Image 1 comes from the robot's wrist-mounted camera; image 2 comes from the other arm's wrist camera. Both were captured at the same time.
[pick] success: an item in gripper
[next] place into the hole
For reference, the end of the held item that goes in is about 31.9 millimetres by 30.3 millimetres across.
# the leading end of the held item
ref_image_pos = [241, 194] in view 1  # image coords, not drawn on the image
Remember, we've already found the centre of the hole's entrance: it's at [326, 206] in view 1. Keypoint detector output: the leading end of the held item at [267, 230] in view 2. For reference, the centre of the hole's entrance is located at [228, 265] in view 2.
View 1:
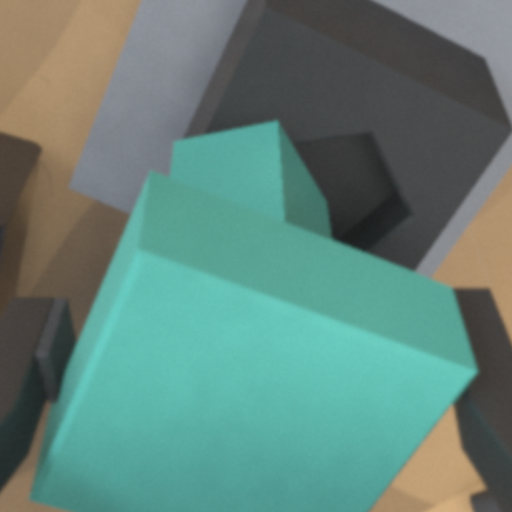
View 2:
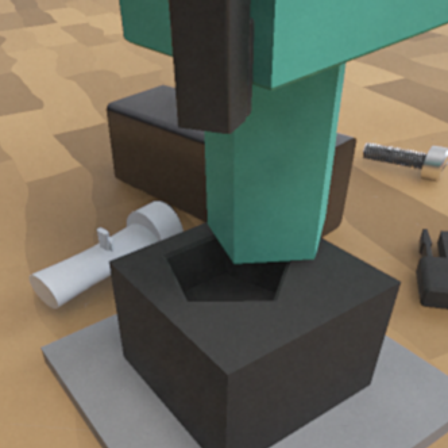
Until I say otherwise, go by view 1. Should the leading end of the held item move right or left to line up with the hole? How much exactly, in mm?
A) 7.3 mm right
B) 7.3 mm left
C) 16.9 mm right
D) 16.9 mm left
C

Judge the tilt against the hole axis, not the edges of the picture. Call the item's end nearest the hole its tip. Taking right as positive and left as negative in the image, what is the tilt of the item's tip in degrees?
-3°

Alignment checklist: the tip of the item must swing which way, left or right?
right

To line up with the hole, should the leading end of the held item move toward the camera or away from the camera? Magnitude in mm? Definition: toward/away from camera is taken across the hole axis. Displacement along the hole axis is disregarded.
away, 3.2 mm

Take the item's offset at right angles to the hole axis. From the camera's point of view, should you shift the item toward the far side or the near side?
The far side

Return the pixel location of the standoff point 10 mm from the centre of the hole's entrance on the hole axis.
[327, 232]

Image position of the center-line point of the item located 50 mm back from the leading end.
[241, 356]

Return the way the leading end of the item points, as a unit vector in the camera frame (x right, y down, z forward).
[-0.02, -0.62, 0.78]

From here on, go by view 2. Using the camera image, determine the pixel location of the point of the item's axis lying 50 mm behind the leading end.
[279, 21]

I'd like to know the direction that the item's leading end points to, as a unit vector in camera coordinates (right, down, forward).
[0.11, 0.72, 0.68]

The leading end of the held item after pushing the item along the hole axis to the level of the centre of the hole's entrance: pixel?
[267, 237]

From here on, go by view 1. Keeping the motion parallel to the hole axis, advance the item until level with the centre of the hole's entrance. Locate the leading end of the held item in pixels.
[241, 189]

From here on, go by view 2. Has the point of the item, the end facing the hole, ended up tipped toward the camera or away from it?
Away from it

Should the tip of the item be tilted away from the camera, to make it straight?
No
